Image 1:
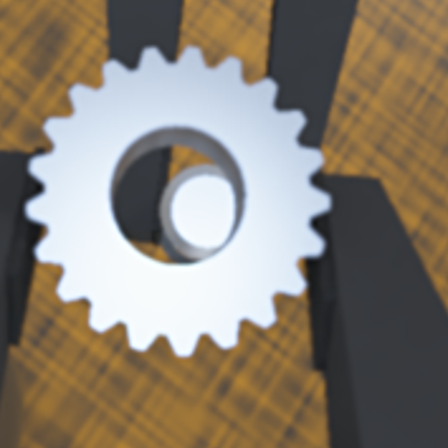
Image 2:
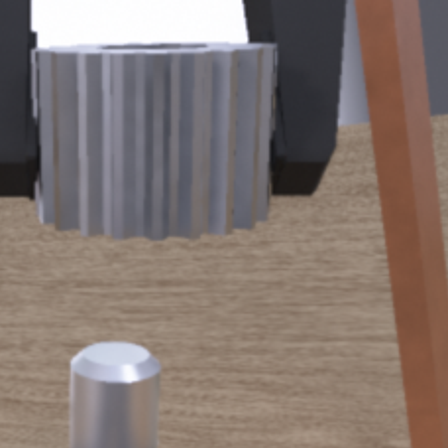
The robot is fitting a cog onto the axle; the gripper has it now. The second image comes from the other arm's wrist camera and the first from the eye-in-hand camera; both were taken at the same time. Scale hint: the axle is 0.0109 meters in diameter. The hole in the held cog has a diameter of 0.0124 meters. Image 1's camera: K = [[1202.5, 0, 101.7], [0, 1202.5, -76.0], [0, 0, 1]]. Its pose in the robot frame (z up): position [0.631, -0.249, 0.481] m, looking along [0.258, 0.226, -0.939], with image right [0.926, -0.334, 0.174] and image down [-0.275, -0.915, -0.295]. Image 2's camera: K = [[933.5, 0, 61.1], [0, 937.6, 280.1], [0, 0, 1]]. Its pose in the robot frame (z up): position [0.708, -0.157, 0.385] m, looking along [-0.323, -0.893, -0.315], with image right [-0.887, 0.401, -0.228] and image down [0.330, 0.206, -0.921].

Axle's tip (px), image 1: (207, 211)
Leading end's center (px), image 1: (173, 206)
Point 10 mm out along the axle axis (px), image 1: (208, 207)
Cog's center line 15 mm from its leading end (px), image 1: (176, 197)
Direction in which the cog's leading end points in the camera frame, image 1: [0.04, 0.28, 0.96]
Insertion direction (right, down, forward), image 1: [0.07, 0.27, 0.96]
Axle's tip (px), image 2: (115, 353)
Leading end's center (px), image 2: (151, 212)
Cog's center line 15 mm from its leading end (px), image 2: (152, 79)
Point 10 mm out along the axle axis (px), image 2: (118, 272)
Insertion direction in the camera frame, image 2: [-0.01, 0.96, 0.28]
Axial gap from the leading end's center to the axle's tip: 17.1 mm
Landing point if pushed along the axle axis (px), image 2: (146, 352)
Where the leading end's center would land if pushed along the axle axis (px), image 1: (174, 212)
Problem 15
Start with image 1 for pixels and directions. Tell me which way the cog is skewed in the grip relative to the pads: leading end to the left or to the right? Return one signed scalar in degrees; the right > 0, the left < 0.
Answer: -1
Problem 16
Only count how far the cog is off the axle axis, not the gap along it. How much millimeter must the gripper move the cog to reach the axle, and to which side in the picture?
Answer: 3.8 mm to the right
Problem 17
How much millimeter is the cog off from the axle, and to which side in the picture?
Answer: 3.8 mm to the left
